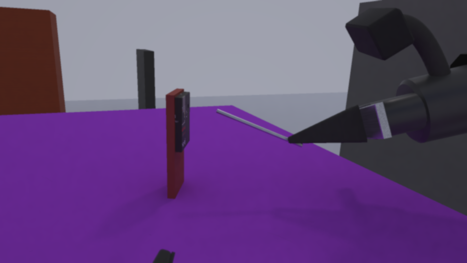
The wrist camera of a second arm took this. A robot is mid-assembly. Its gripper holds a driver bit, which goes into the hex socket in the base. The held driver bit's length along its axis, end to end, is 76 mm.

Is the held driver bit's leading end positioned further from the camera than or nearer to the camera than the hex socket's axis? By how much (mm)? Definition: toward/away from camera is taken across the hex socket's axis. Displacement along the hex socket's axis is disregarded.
Hard to tell from this view: somewhere between 8.0 mm nearer and 10.0 mm further. I'd look again from closer, or from another side.

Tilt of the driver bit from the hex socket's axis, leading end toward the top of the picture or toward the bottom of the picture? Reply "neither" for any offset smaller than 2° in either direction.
up

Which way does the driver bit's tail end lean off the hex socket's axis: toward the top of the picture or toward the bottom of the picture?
down

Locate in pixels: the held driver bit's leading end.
(216, 110)

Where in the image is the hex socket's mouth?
(188, 106)

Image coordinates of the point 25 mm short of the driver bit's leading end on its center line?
(244, 122)

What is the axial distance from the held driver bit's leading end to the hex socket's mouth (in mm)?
24.6

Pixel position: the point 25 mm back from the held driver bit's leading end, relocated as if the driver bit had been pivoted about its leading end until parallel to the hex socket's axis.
(247, 112)

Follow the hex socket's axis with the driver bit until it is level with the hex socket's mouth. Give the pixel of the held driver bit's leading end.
(187, 109)
